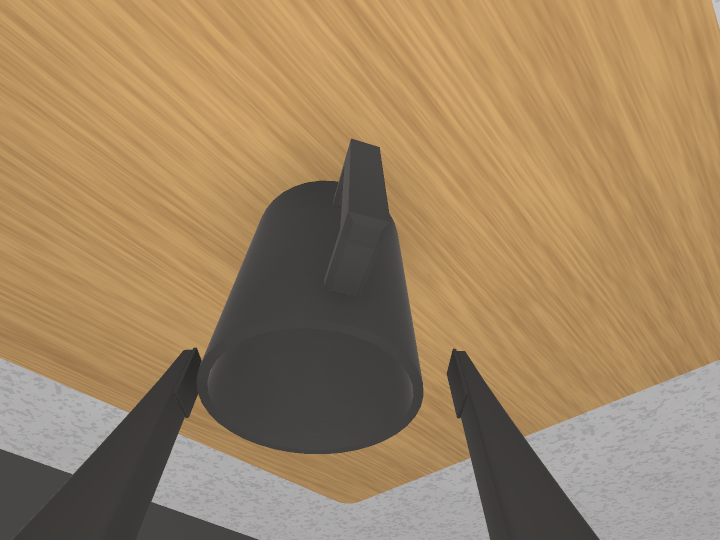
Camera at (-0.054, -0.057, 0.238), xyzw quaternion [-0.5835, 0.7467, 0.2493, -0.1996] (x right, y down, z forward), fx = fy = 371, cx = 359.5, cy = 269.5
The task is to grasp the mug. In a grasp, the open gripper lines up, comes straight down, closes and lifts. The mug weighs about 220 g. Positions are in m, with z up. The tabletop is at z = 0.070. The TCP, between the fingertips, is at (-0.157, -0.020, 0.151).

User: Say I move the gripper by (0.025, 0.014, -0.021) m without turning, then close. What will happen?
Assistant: A finger hits the mug on the way in.
